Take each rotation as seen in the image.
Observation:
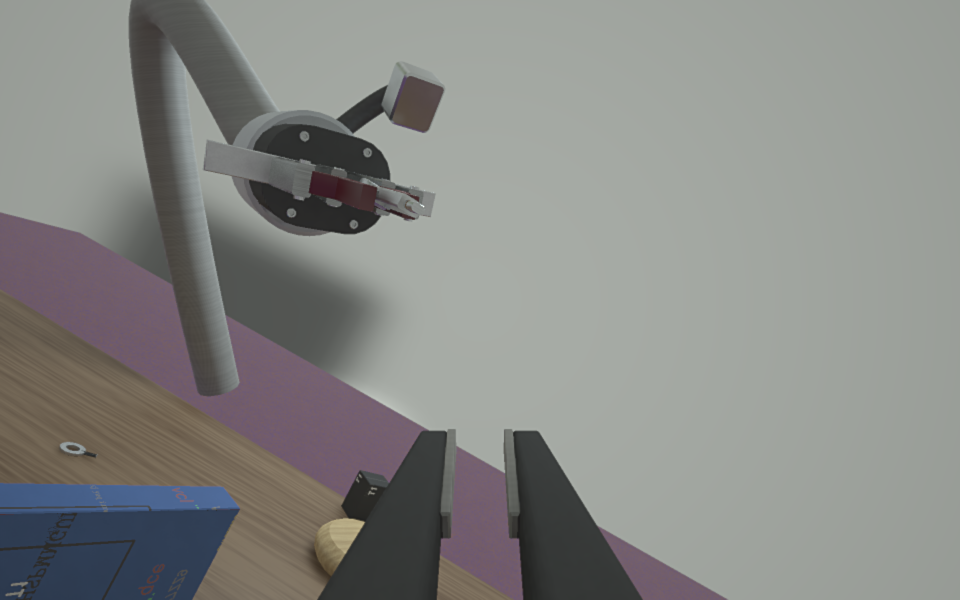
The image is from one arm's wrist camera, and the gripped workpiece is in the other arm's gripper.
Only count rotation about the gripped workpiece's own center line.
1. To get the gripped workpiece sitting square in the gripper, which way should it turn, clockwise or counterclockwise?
counterclockwise
